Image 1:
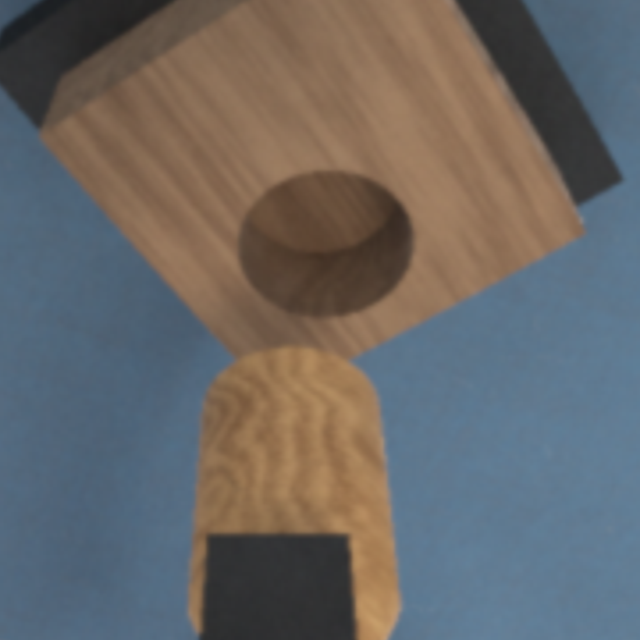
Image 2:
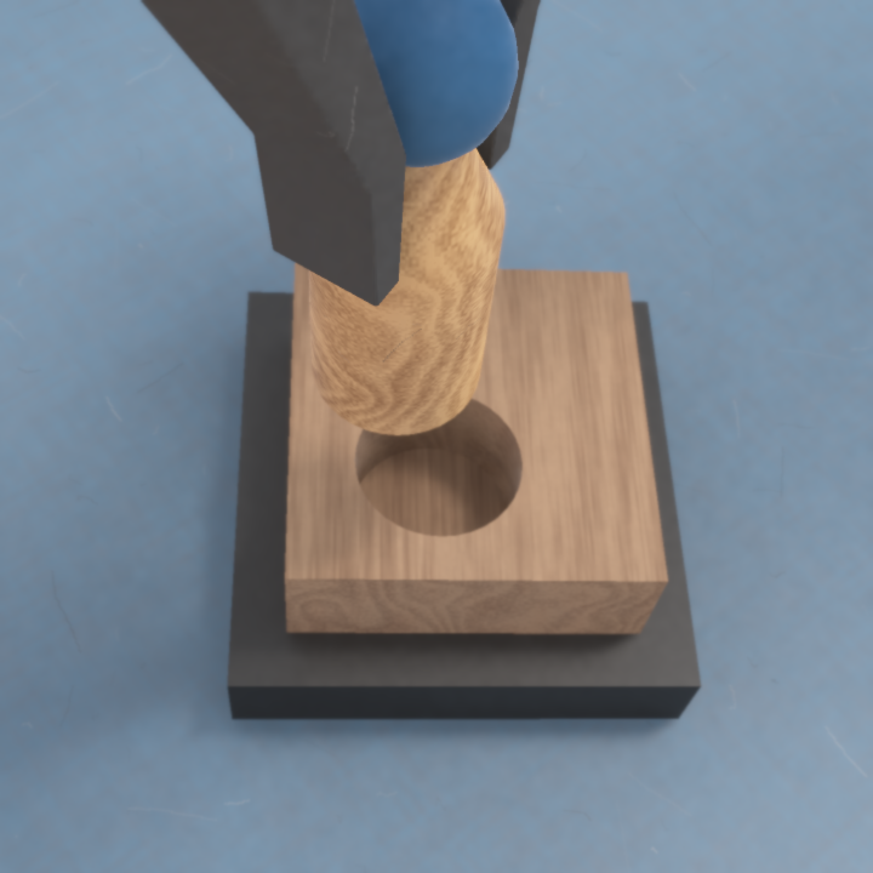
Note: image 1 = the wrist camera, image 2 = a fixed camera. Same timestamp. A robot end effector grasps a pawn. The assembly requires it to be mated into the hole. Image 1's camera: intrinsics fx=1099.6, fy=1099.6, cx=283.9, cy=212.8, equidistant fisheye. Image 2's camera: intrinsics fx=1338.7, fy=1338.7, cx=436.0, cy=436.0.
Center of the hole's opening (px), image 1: (326, 247)
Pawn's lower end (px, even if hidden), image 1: (291, 412)
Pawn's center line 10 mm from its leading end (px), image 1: (291, 468)
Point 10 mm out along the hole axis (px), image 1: (329, 286)
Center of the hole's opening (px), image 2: (439, 461)
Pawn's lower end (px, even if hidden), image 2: (396, 364)
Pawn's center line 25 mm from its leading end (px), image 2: (404, 247)
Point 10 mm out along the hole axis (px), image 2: (444, 427)
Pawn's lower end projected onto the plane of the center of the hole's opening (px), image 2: (385, 471)
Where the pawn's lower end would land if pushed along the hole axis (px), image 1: (286, 282)

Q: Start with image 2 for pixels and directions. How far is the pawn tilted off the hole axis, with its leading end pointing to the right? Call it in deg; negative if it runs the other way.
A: 1

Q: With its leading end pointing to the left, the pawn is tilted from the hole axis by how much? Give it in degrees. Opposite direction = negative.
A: -1

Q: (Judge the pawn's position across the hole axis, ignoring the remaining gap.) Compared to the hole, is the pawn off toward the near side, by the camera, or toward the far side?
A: Toward the near side, 3 mm.

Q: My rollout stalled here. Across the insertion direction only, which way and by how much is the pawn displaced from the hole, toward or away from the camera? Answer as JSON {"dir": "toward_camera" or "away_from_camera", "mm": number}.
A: {"dir": "toward_camera", "mm": 3}

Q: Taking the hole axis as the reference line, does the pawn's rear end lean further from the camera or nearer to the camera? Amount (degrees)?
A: 0°
